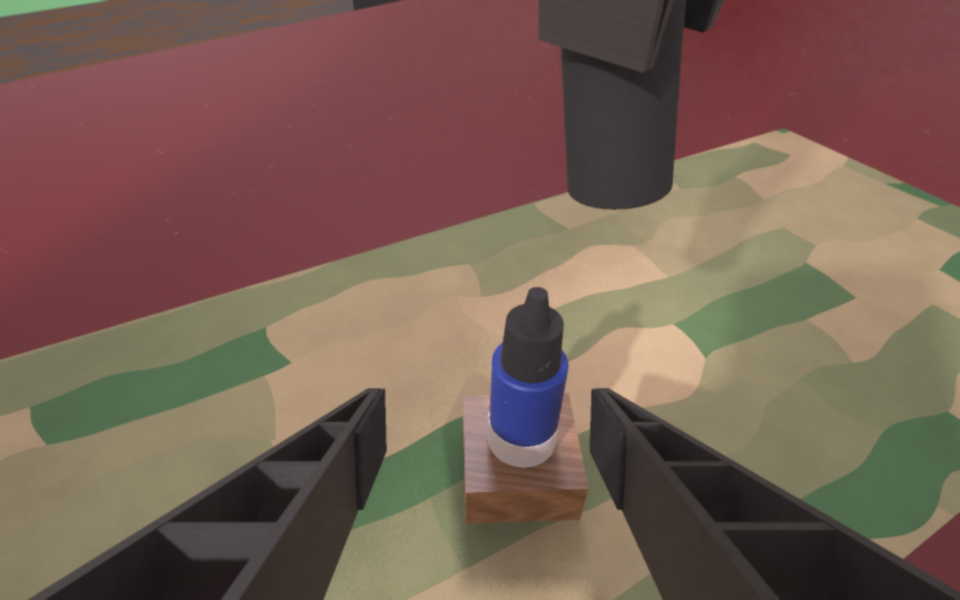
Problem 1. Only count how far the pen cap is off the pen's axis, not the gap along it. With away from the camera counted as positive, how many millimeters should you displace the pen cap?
1.3 mm

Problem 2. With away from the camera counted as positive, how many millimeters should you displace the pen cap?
1.3 mm

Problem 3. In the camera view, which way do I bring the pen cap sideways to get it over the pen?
To the left

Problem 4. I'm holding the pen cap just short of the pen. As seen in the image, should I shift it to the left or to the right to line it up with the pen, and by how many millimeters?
To the left, 12.9 mm

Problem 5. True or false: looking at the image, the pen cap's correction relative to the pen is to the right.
False

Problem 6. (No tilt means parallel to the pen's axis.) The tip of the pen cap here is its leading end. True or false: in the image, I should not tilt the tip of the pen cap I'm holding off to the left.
False

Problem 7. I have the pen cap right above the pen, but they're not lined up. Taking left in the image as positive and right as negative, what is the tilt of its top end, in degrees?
10°

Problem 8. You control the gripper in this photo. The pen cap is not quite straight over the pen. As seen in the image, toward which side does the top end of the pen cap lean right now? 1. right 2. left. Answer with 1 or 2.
2

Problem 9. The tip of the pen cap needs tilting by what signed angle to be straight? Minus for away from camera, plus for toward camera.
-4°

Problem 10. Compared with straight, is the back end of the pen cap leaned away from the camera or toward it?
Away from the camera

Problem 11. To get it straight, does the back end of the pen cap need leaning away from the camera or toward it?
Toward the camera
